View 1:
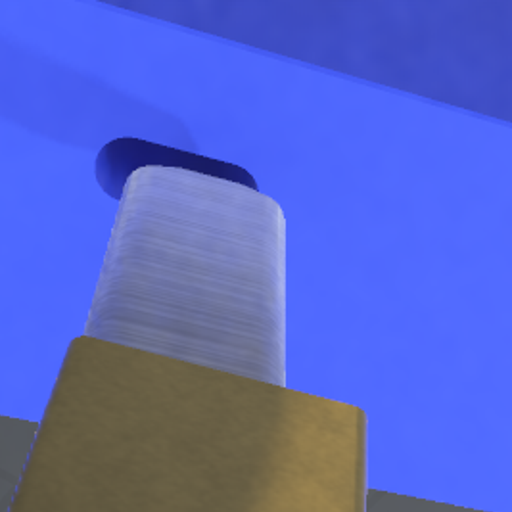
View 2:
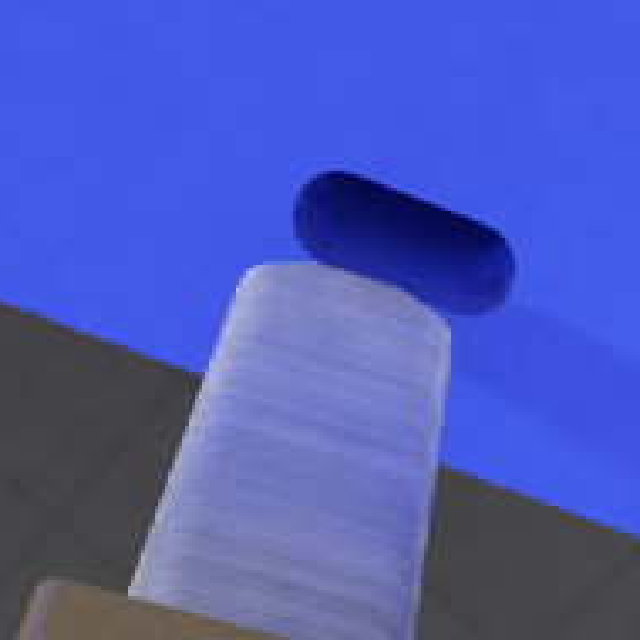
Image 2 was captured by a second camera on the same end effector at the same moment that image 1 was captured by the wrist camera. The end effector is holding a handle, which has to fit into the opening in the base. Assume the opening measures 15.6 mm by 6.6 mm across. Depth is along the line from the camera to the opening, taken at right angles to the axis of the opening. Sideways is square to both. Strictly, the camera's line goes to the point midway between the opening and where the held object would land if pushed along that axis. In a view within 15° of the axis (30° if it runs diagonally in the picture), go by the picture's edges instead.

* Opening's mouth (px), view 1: (177, 183)
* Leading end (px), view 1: (206, 192)
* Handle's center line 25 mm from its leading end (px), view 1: (191, 309)
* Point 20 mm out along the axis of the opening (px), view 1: (178, 289)
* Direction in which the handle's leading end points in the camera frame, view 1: [-0.06, -0.56, 0.82]
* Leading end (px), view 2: (351, 296)
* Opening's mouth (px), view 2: (404, 245)
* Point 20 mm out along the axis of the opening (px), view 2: (357, 350)
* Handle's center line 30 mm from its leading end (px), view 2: (292, 540)
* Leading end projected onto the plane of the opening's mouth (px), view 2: (364, 268)
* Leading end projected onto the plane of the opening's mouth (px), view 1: (205, 164)
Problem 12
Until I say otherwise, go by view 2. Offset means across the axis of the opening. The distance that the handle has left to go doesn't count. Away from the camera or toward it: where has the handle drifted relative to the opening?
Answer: Away from it
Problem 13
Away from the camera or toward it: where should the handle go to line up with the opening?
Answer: Toward it
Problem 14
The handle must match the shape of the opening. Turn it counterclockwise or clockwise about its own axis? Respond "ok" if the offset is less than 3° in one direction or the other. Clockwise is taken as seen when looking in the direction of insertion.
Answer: ok
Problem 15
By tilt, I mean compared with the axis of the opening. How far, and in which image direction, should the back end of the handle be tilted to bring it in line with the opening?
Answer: 5° to the left
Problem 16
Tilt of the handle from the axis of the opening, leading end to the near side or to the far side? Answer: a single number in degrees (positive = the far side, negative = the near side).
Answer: -4
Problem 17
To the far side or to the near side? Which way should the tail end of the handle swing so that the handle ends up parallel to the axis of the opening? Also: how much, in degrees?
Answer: Near side, 4°
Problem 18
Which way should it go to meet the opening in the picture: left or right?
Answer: Right
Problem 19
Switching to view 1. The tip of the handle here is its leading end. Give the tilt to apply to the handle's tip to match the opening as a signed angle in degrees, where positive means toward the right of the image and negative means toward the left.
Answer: -4°
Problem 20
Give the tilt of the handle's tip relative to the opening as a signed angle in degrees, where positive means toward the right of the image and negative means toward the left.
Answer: +4°
